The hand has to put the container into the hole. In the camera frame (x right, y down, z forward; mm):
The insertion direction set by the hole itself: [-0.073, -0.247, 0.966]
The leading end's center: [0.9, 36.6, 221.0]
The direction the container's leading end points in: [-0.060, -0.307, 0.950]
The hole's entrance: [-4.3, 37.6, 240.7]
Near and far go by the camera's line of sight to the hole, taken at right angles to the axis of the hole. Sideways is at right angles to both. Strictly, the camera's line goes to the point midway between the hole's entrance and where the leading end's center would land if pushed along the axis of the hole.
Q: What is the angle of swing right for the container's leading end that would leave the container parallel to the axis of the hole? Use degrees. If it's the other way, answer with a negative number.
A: -1
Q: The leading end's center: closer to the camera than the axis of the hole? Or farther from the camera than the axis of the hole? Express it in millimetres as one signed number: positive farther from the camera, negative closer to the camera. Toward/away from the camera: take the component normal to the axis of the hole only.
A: -5.2
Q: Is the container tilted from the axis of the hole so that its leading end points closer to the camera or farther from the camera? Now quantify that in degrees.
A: 3° closer
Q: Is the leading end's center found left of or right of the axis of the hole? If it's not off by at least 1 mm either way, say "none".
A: right
